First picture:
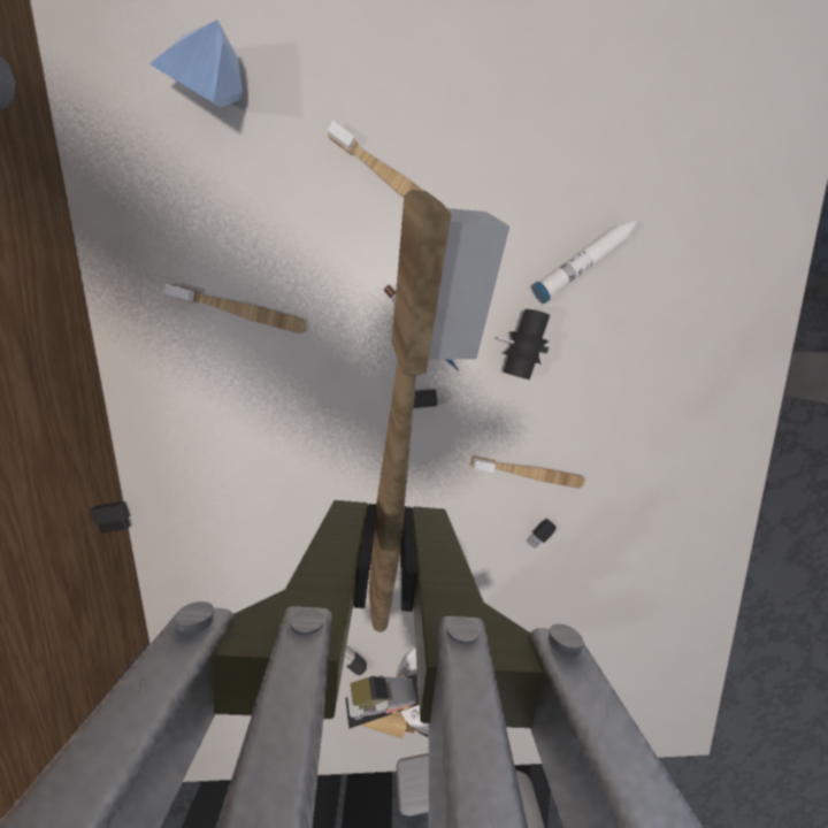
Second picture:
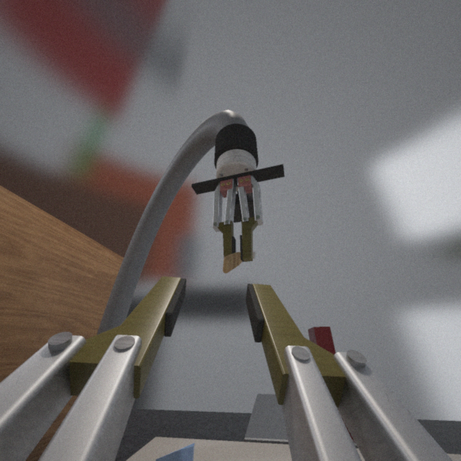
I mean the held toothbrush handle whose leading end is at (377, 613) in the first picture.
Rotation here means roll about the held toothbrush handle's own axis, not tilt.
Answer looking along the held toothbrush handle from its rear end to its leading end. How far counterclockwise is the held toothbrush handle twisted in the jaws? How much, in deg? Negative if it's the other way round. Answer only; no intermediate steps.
+13
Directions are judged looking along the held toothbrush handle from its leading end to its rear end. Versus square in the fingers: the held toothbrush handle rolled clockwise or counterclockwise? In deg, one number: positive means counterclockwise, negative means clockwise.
-13
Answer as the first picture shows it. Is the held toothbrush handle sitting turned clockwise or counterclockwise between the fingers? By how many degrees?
13° counterclockwise
